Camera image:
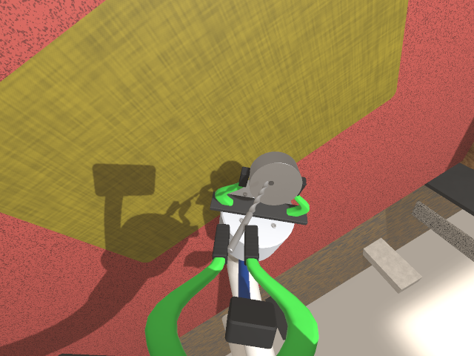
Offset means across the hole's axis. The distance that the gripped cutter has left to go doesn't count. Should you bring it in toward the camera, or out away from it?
Out away from it

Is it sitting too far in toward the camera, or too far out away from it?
Too far in toward the camera

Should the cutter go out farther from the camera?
Yes

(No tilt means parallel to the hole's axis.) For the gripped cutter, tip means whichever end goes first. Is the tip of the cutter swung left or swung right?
It's swung right.

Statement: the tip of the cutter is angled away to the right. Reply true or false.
true

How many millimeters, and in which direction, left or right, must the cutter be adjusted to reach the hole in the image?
3.0 mm, right

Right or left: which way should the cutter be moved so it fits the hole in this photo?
right

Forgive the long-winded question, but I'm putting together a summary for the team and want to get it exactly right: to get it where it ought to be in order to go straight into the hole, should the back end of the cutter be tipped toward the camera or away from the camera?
Away

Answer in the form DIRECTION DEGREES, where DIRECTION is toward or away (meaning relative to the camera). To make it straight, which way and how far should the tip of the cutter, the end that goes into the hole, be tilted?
toward 6

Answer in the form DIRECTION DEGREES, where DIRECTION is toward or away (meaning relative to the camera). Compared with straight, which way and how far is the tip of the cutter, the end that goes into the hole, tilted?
away 6
